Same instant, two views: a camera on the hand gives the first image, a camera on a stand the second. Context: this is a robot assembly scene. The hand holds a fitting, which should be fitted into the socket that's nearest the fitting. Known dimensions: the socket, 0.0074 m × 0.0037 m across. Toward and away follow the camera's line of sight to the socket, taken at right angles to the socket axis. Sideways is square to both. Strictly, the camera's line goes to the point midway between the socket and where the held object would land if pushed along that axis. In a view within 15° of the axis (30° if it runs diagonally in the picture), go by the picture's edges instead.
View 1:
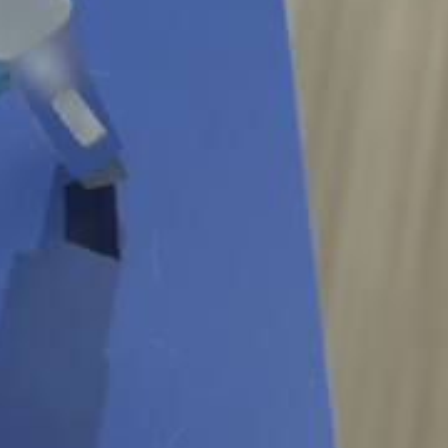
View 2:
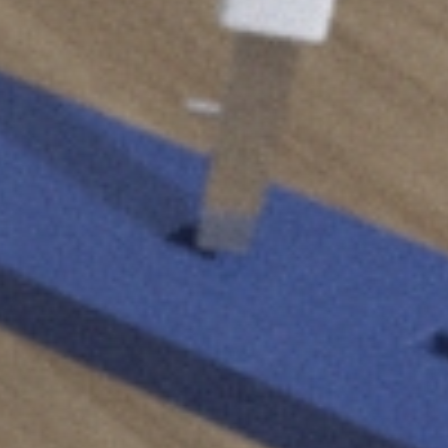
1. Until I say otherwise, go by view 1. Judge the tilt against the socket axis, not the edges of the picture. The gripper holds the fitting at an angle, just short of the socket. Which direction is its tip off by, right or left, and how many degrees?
Right, 19 degrees
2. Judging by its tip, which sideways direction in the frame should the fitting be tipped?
Left
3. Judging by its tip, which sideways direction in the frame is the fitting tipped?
Right
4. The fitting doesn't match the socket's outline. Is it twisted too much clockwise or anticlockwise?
anticlockwise
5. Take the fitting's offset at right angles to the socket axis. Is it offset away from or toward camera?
Away
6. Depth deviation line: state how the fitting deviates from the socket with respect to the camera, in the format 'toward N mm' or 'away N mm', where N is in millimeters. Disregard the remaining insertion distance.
away 3.4 mm
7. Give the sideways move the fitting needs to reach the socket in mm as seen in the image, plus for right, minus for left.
+1.4 mm
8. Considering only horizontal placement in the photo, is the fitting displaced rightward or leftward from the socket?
It's displaced leftward.
